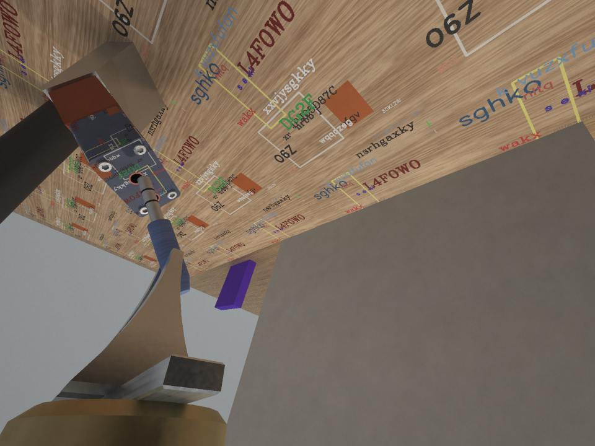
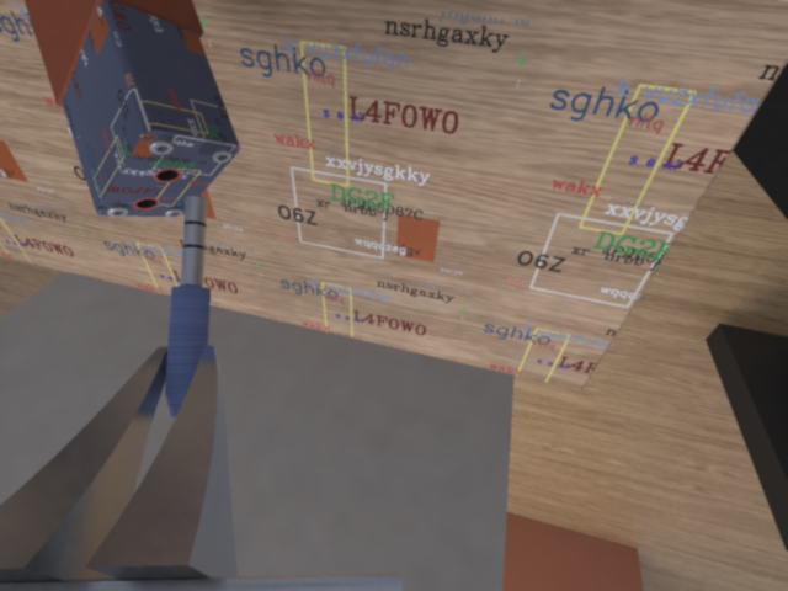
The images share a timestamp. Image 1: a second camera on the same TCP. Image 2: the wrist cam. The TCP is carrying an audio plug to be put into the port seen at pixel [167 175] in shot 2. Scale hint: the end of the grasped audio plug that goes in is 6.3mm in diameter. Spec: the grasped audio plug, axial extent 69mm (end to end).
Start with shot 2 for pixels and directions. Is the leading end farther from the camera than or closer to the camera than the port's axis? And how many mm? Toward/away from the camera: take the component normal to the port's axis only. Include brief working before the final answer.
Shot 2: leading end at [196, 196], port at [167, 175]
Shot 1: leading end at [143, 178], port at [136, 178]
Let g be the gap along the axis, d the offset away from shot 2's camera, and s the offset to the right in shot 2
s ≈ 6.2 mm
In shot 2 it looks 7.9 mm out along the axis: 0.86 g + 0.5 d - 0.01 s = 7.9
In shot 1 it looks 2.9 mm across the axis (right is positive): 0.59 d + 0.81 s = 2.9
Solving: g = 11.3 mm, d = -3.6 mm
So: Closer, 3.6 mm
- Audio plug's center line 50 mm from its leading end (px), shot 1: [170, 258]
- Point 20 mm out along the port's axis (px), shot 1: [149, 197]
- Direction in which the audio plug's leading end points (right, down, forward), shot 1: [-0.44, -0.85, 0.28]
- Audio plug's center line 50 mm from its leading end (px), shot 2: [187, 353]
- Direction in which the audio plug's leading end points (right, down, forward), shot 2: [-0.01, -0.99, 0.14]
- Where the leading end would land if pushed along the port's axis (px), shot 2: [186, 166]
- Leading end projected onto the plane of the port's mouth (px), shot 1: [136, 167]
